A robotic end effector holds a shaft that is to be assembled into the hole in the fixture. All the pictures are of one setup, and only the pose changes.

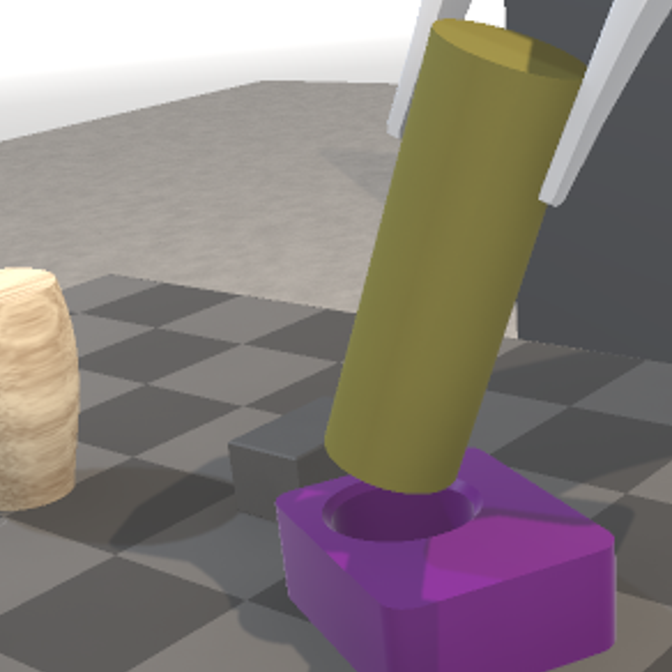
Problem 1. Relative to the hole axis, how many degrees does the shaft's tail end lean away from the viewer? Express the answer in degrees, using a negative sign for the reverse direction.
-8
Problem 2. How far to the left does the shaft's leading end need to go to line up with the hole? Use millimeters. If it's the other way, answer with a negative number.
-1.3
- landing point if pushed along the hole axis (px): (397, 525)

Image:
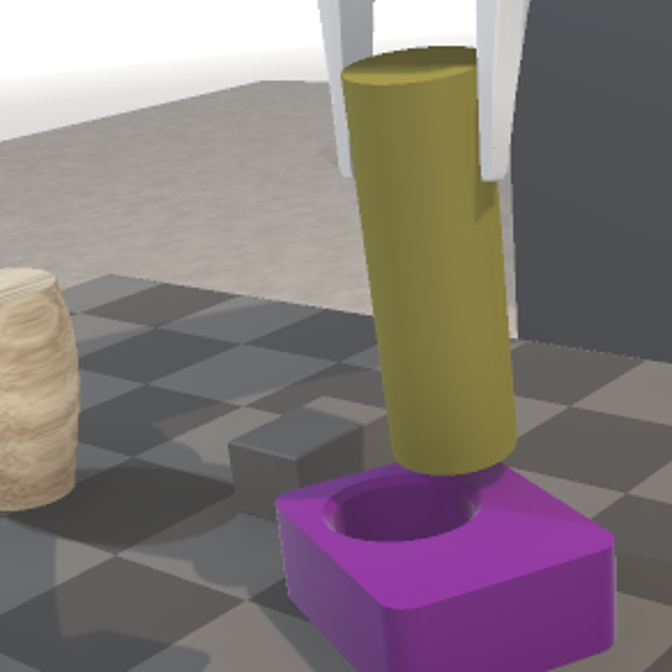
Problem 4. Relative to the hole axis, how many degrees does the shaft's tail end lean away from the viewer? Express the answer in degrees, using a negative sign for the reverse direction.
-6
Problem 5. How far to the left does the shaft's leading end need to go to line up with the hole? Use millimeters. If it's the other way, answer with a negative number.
13.1
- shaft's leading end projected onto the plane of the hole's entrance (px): (456, 471)

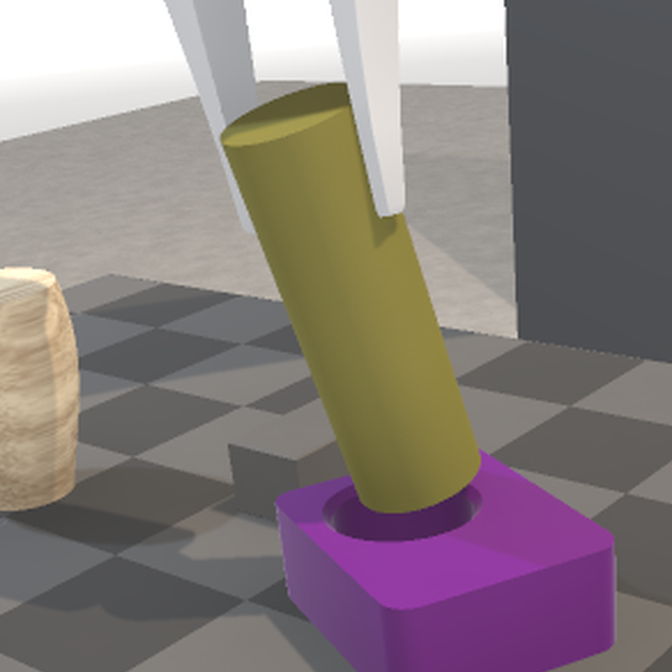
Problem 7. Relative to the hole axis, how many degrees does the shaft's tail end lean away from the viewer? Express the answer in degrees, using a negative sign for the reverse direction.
-7
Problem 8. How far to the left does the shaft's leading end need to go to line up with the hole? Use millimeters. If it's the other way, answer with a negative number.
4.5
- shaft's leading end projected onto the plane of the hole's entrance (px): (420, 490)

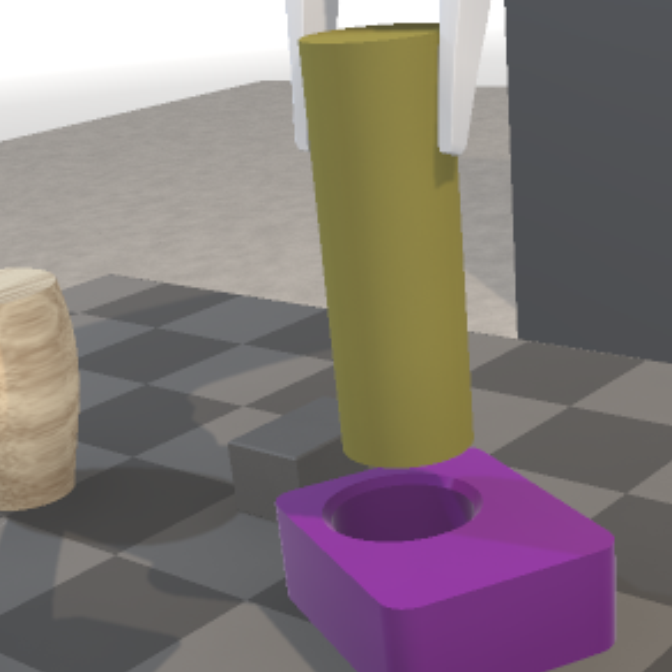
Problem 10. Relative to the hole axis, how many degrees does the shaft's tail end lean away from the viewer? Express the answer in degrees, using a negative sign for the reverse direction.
0
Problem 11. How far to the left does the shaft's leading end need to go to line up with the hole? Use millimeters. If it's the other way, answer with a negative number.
2.6
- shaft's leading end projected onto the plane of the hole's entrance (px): (412, 495)

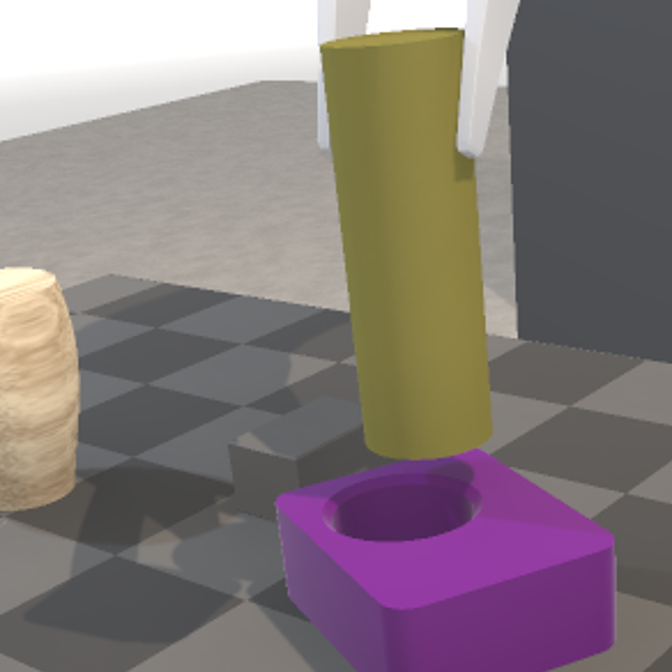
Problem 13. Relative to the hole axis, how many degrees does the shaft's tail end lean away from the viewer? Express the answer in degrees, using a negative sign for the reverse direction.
1
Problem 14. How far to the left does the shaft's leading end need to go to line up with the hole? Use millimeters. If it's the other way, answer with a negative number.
7.4
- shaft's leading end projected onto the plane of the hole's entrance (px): (432, 479)

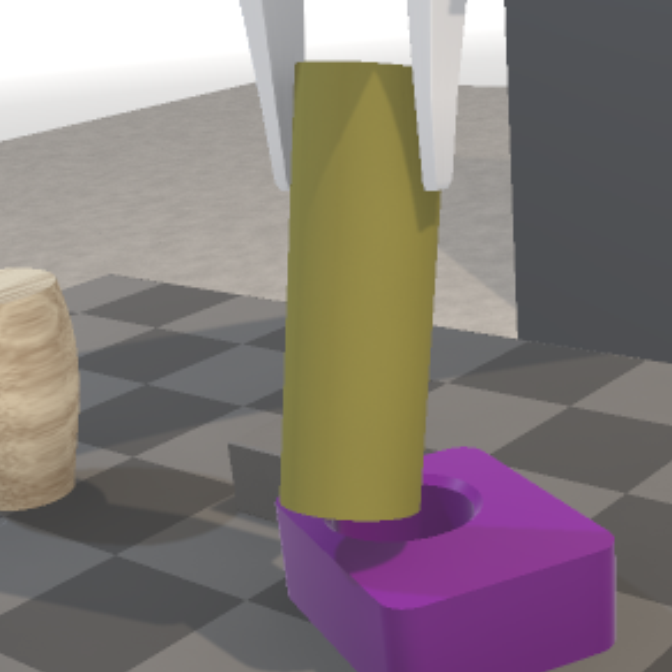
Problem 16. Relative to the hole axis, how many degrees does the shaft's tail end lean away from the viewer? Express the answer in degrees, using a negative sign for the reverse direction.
12
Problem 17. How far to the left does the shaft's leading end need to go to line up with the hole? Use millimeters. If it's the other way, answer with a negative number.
-11.2
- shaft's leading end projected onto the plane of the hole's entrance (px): (354, 547)

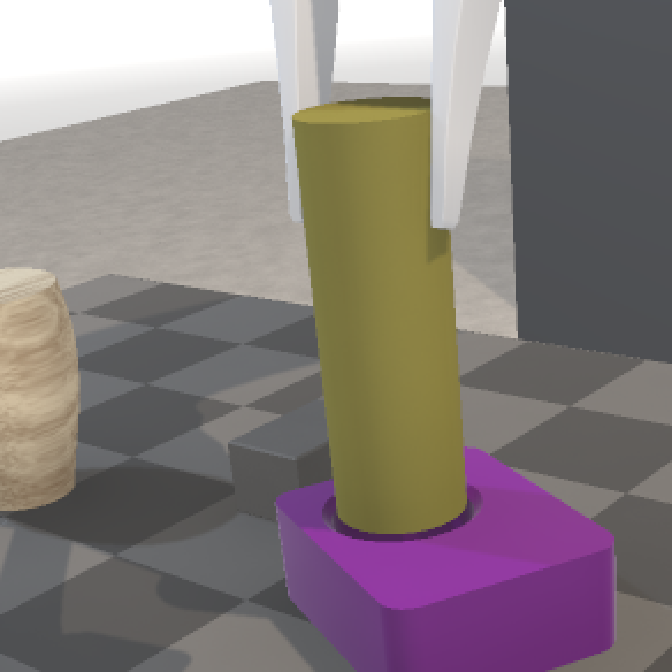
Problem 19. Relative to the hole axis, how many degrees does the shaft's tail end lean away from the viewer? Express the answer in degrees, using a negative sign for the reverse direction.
0
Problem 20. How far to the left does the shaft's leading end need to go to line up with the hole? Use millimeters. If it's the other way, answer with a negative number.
0.0
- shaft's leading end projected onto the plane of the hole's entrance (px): (402, 505)

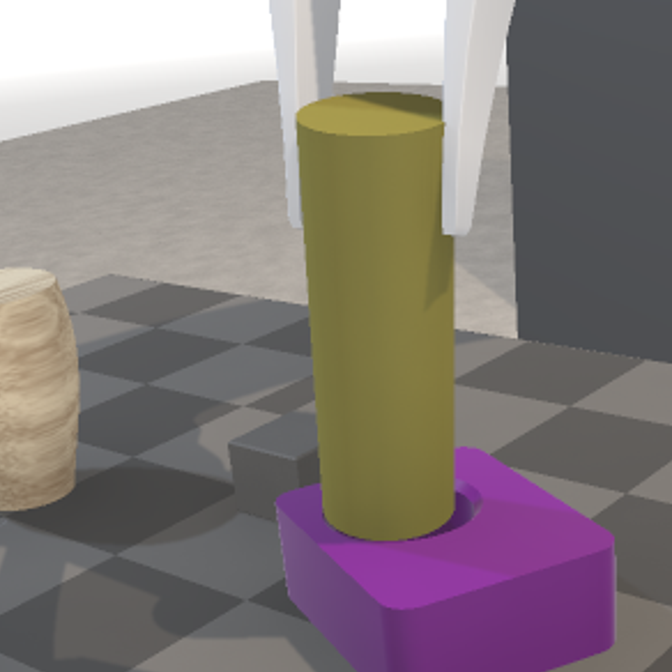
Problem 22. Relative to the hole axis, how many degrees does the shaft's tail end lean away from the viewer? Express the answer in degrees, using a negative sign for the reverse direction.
-6
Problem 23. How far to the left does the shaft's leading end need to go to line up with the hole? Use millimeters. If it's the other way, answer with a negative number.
-2.9
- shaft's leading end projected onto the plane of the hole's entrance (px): (389, 513)
